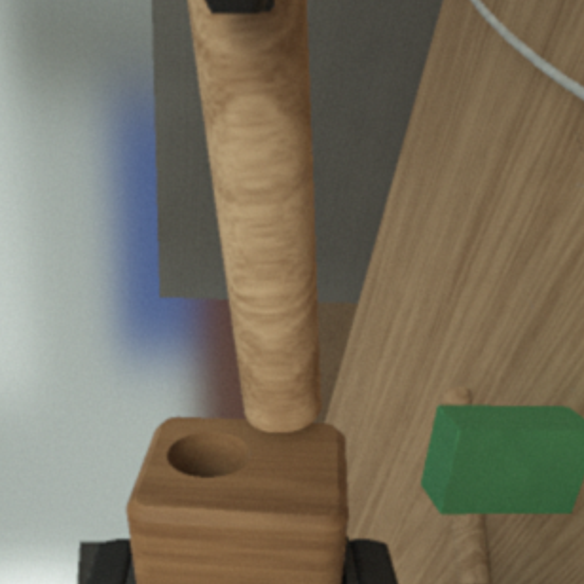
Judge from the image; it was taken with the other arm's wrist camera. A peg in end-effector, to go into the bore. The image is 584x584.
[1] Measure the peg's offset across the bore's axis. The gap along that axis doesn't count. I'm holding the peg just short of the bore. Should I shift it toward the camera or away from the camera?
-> I should shift it toward the camera.

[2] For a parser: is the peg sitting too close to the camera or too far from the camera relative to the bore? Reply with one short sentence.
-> It is too far from the camera.

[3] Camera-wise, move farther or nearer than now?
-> Nearer

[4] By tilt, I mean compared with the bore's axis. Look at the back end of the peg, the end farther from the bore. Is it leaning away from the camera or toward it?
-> Toward it

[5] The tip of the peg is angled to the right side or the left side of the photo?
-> It is angled to the right side.

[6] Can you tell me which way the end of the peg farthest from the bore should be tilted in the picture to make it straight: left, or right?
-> Right

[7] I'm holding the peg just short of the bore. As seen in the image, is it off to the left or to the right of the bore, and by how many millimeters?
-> To the right, 11.6 mm

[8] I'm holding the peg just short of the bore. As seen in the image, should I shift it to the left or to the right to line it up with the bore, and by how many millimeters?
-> To the left, 11.6 mm

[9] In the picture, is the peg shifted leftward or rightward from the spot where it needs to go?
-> It's shifted rightward.
